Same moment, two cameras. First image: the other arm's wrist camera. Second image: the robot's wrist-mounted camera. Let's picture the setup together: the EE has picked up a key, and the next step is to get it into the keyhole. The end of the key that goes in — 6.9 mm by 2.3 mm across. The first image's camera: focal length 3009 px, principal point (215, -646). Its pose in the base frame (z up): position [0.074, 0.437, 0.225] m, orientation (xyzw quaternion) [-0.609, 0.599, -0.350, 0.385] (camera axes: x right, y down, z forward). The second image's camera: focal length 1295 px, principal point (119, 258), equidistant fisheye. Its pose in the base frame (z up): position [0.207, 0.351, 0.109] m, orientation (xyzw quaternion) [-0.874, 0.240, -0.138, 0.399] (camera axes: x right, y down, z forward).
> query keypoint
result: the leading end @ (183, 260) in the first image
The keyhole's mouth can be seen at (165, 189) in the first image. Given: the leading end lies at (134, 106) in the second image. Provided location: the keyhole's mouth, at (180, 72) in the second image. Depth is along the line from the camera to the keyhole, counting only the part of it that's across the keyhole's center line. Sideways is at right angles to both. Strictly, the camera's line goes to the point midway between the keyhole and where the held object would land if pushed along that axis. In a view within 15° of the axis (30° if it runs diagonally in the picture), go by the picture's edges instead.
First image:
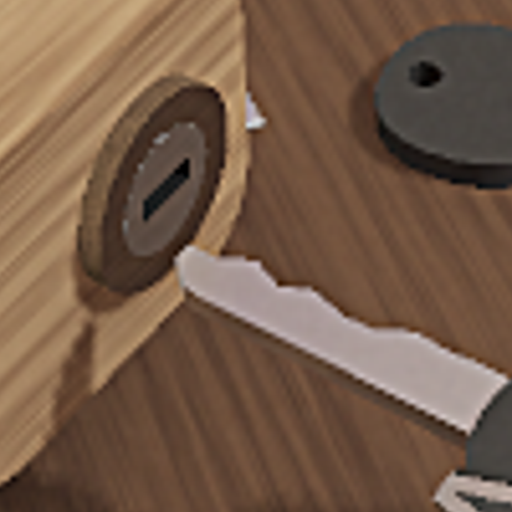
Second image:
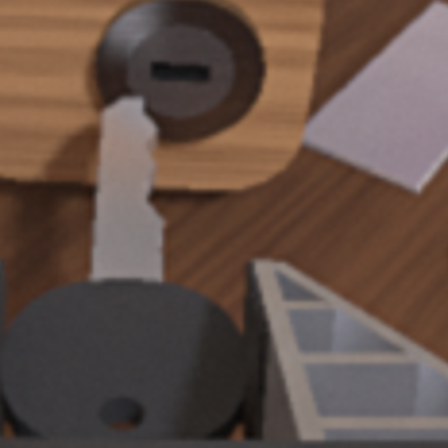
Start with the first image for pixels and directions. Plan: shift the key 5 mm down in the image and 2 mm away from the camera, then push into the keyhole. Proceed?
Not yet. That move goes the wrong way. Roll the key 2.6° clockwise, as seen from its back end. Shift the key 5 mm up in the image and 2 mm away from the camera. Then guide it straight in.
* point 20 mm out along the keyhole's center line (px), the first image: (345, 275)
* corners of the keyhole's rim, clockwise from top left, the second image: (151, 61), (211, 64), (209, 83), (149, 79)
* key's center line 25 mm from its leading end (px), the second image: (128, 242)
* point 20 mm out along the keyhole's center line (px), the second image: (183, 170)
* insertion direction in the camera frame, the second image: [0.02, -0.64, 0.77]
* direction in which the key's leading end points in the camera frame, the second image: [0.03, -0.64, 0.77]
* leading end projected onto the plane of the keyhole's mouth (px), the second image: (134, 79)
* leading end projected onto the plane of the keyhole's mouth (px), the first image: (131, 235)
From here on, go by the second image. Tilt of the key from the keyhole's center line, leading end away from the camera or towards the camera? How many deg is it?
0.0°
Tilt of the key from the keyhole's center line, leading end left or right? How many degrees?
0.6° right
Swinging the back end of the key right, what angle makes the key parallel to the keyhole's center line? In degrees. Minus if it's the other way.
0.6
